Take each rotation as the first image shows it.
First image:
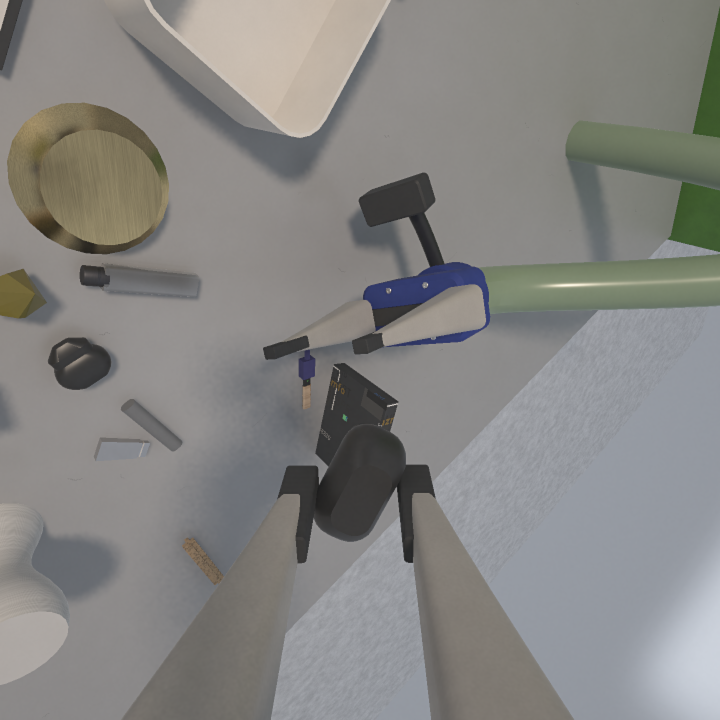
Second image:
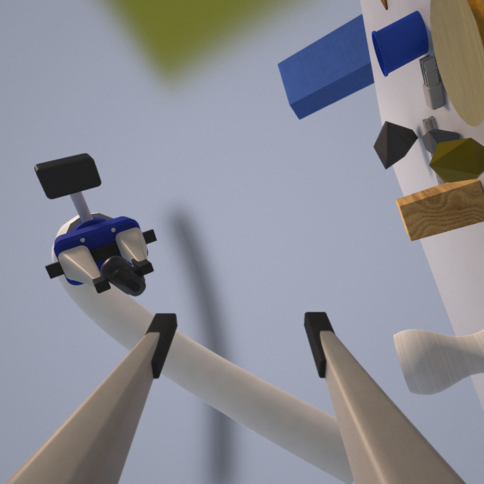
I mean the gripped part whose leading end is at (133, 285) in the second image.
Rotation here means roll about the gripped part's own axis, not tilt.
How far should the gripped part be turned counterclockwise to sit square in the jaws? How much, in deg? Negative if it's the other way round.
28.1
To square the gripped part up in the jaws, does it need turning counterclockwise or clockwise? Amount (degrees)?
28.1° counterclockwise
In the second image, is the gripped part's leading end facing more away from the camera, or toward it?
Toward
